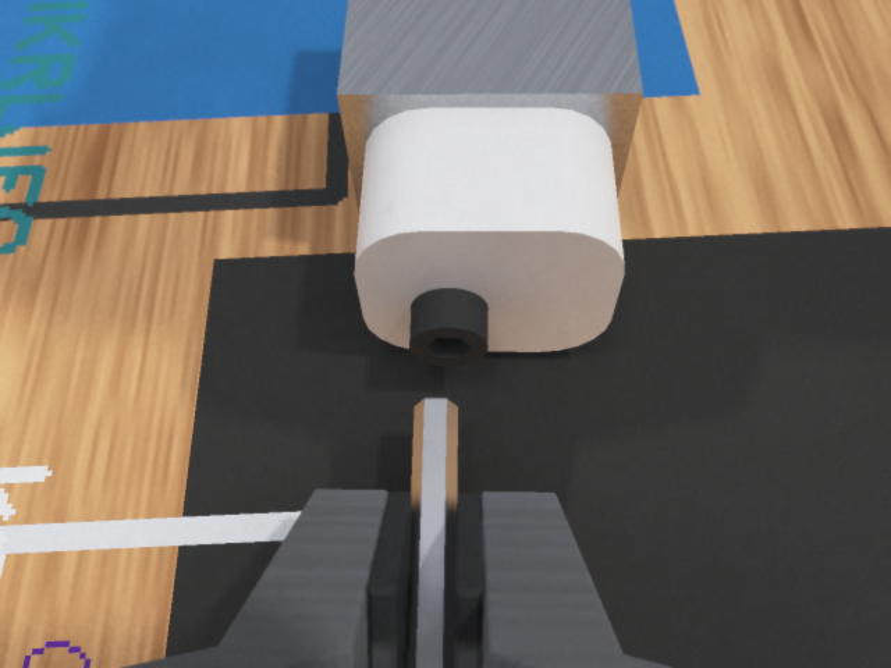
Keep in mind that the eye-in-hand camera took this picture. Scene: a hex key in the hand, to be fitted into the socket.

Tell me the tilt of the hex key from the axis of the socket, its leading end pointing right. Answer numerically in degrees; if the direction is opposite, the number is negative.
0
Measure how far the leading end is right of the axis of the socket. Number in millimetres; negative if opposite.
-1.3
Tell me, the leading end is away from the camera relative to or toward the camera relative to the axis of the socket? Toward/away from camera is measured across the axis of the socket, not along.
away
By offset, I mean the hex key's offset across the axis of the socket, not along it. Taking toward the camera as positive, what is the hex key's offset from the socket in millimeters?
-2.1 mm
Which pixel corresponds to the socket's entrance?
x=448, y=347
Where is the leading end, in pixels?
x=436, y=404
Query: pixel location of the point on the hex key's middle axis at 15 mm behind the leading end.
x=433, y=537
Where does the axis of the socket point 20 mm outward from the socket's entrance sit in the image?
x=445, y=521
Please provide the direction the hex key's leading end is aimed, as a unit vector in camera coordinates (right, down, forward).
[0.01, -0.86, 0.51]
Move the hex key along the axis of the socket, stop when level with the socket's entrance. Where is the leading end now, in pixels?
x=437, y=356
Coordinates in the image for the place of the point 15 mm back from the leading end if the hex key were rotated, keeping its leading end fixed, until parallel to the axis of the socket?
x=432, y=537
